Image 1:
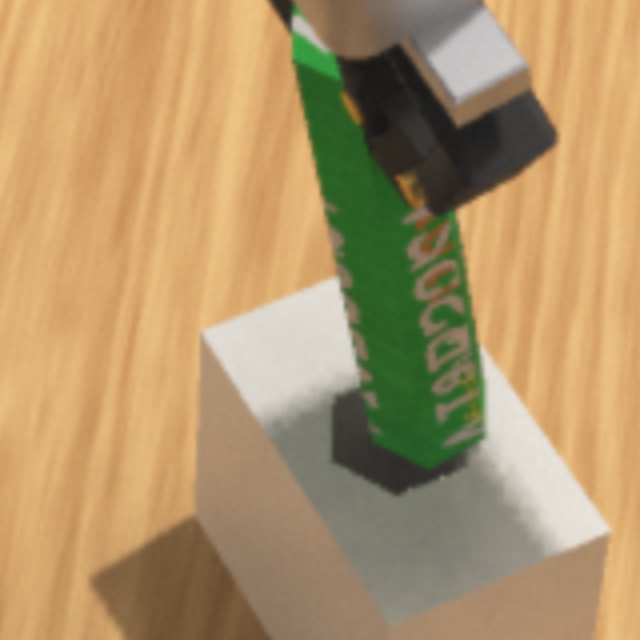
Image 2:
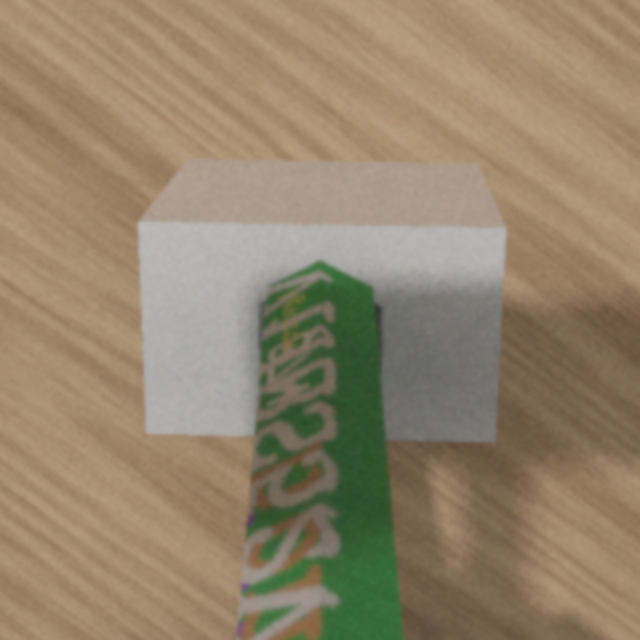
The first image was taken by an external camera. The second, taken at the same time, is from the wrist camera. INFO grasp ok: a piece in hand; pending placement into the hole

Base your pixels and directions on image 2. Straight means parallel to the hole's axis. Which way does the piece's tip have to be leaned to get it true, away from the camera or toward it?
Away
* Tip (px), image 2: (319, 312)
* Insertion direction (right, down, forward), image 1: [0.00, 0.71, 0.70]
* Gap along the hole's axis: 2 mm
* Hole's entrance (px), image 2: (320, 338)
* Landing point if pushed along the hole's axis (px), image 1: (428, 418)
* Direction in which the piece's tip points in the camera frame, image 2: [0.00, -0.45, 0.89]
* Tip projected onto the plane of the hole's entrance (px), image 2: (320, 308)
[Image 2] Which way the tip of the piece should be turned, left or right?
It should be turned to the right.
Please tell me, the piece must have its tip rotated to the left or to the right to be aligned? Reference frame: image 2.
To the right.
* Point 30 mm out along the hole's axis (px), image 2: (310, 415)
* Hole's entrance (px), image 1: (398, 431)
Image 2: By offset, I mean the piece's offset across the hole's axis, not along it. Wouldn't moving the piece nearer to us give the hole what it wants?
No
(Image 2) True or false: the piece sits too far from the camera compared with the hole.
False
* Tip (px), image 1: (428, 410)
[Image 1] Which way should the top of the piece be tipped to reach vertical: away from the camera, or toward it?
away
